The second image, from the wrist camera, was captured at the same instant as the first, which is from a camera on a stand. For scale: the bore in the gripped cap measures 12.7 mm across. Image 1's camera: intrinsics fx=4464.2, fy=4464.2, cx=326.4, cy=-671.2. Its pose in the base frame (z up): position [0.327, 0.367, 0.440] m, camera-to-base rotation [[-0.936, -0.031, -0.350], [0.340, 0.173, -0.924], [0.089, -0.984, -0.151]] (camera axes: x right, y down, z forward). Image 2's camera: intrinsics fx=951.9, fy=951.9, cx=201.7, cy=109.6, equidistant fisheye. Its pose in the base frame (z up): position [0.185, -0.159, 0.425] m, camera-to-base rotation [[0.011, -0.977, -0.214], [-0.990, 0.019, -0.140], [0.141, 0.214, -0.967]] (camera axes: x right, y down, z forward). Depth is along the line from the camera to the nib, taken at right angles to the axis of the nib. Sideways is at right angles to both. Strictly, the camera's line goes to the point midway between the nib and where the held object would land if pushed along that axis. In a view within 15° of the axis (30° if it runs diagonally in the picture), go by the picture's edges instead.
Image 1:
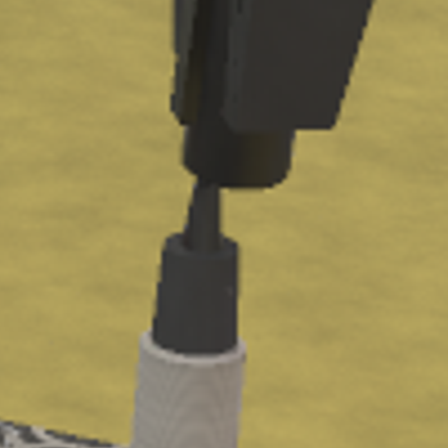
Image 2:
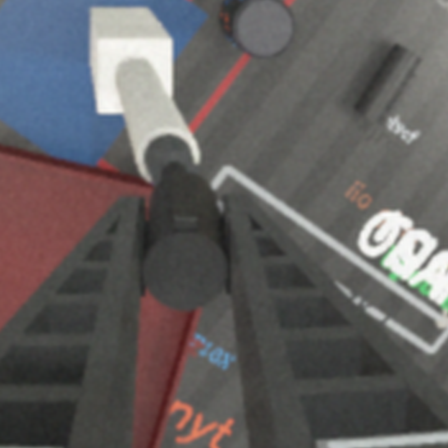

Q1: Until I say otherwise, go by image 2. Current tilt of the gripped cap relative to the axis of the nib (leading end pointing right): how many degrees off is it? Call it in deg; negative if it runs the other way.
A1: 6.3
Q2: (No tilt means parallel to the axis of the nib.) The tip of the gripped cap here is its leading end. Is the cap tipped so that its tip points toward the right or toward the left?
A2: Its tip points toward the right.
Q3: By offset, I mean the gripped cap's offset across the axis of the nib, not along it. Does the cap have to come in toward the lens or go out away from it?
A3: in
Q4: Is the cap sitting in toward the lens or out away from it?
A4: out
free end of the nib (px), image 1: [207, 181]
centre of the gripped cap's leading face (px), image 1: [234, 166]
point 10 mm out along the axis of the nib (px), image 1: [213, 111]
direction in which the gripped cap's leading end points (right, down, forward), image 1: [-0.13, 0.96, 0.25]
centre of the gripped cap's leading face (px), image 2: [183, 206]
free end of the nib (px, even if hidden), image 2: [179, 185]
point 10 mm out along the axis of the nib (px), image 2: [185, 199]
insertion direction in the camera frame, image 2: [-0.14, -0.21, 0.97]
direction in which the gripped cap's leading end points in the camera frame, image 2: [-0.03, -0.22, 0.97]
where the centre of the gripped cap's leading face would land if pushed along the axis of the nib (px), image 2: [182, 203]
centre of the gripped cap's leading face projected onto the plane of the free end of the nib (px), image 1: [233, 178]
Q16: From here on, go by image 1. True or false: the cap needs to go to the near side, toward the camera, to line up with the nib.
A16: True
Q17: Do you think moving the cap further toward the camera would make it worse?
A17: No
